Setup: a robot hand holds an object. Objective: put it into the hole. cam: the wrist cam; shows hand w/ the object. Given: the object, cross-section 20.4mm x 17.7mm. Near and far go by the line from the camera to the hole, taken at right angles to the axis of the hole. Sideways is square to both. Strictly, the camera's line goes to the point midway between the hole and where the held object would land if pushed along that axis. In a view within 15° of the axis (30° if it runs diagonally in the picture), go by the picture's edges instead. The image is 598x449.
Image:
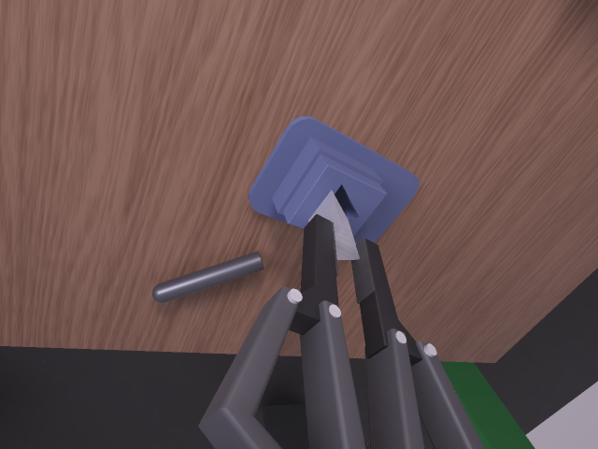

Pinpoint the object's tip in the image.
[329, 210]
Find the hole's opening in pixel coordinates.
[338, 208]
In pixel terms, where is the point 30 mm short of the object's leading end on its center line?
[338, 247]
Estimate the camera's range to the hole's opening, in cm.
18.7 cm
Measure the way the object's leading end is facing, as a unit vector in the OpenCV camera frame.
[-0.07, -0.57, 0.82]
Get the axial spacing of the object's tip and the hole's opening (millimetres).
2.0 mm
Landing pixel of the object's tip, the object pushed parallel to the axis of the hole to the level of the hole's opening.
[328, 208]
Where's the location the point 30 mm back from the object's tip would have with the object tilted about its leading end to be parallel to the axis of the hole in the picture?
[351, 248]
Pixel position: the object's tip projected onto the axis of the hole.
[339, 210]
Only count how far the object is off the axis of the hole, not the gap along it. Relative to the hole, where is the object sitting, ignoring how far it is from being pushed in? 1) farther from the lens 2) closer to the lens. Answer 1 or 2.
2
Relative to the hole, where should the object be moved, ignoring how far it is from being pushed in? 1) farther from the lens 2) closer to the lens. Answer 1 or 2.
1
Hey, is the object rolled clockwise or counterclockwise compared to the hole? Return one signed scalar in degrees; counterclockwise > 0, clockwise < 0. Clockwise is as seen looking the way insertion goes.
0.0
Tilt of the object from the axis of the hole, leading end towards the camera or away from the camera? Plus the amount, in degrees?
Away, 7.5°
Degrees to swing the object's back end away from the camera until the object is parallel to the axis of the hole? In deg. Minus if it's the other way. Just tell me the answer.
+7.5
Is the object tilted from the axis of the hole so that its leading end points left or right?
Right
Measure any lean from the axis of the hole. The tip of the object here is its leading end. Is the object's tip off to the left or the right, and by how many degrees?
The right, 8.8°
